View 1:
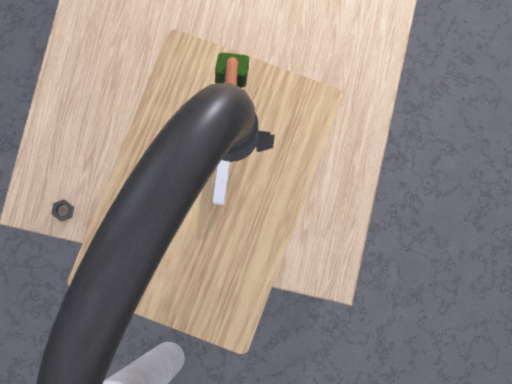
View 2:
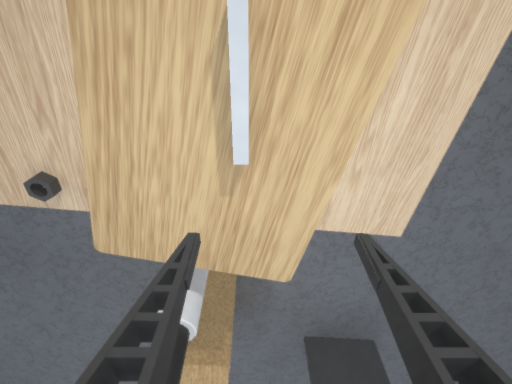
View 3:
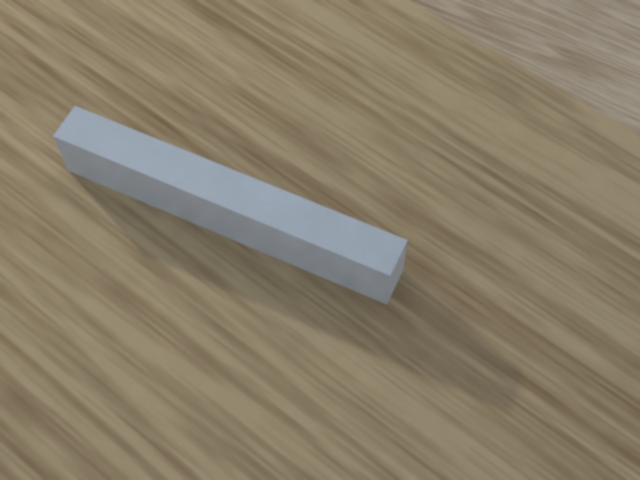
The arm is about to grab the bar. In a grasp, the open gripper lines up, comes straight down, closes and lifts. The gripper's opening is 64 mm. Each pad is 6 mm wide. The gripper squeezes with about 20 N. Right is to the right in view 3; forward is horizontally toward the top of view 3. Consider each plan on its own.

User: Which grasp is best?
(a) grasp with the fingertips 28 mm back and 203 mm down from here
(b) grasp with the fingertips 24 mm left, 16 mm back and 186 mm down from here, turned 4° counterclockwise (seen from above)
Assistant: (a)
